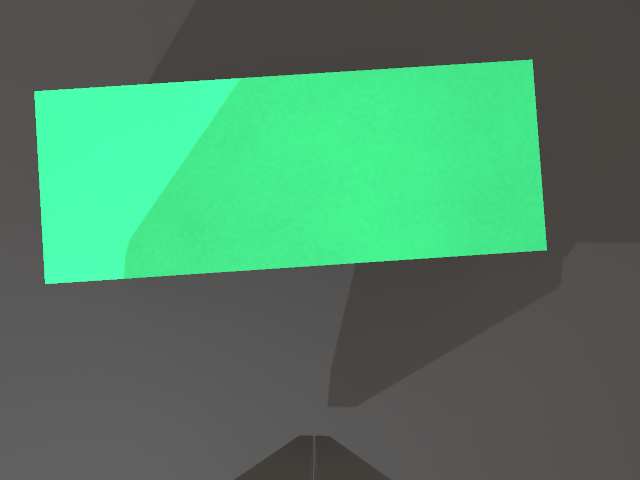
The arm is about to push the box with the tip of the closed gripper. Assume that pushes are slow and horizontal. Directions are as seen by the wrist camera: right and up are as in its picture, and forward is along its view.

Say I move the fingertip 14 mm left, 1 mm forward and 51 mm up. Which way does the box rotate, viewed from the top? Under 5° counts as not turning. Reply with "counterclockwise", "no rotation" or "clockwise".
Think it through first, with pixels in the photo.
The push goes from (313, 451) to (244, 201).
In the photo, it goes mostly up.
The center of mass is at (295, 184).
The push's line passes left of the center of mass.
Pushing up, left of the center of mass, turns it clockwise.
Answer: clockwise
